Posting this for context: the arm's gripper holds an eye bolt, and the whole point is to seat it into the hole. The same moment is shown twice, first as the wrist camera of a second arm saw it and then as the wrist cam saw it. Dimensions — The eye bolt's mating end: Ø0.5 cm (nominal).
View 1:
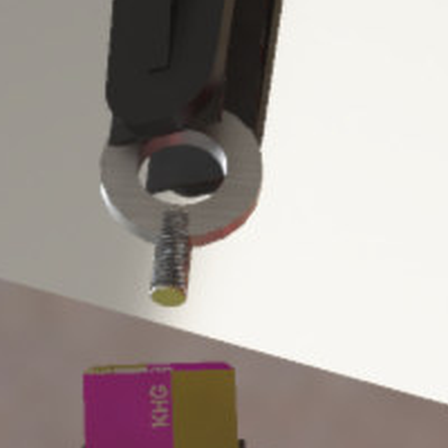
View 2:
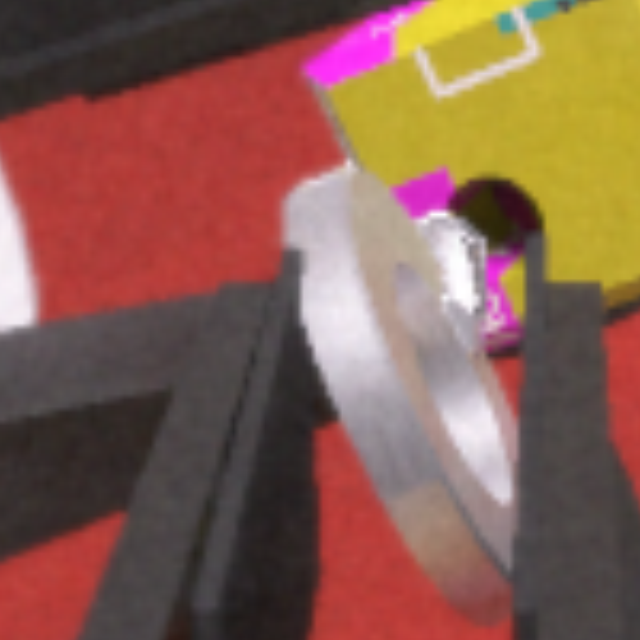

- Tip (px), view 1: (168, 297)
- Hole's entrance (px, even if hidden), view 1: (180, 373)
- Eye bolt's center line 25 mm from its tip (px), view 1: (185, 138)
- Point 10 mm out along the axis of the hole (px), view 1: (178, 296)
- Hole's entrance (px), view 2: (494, 227)
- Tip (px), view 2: (440, 258)
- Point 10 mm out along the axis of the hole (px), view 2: (435, 286)
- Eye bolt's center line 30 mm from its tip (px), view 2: (413, 487)
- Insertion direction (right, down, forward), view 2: [0.28, -0.40, 0.87]
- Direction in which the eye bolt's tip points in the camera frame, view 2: [0.00, -0.42, 0.91]
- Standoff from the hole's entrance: 10.2 mm
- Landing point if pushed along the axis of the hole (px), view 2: (500, 199)
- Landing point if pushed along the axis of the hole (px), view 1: (170, 375)
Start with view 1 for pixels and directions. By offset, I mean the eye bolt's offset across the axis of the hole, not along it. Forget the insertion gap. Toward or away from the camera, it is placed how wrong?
Too far away from the camera
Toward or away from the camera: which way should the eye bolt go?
Toward the camera
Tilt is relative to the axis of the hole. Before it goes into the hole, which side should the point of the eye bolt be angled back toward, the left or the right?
It should be angled back toward the right.
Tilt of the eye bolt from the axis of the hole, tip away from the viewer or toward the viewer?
Toward
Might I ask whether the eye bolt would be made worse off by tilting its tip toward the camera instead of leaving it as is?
Yes
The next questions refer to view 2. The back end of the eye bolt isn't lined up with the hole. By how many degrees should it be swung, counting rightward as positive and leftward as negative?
-16°
